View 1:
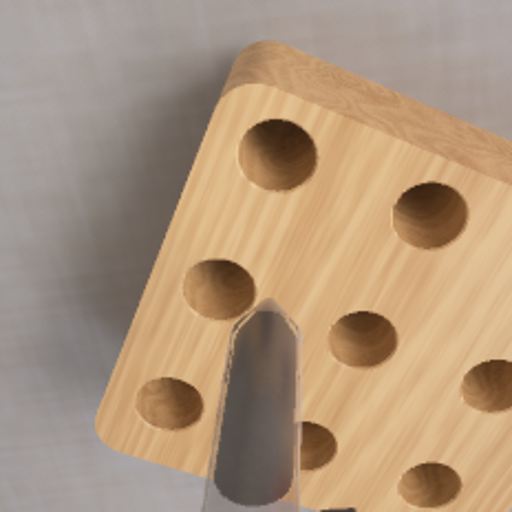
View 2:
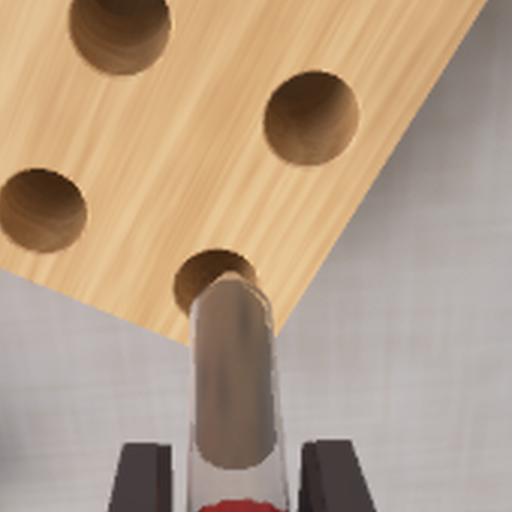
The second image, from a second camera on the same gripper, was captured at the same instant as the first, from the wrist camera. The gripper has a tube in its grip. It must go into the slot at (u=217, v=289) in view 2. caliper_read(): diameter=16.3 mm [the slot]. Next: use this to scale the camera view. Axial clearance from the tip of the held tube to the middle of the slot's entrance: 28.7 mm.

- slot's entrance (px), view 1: (277, 156)
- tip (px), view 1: (269, 304)
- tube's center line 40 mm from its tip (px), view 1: (254, 468)
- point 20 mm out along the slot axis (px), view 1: (270, 198)
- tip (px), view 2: (230, 280)
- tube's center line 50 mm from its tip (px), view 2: (237, 479)
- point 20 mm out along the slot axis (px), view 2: (220, 345)
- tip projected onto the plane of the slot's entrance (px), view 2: (224, 202)
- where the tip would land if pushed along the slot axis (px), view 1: (278, 231)
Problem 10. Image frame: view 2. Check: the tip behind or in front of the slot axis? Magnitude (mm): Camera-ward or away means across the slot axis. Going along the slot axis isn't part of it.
in front, 17.3 mm
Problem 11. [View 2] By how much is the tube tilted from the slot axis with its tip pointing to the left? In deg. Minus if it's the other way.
-1
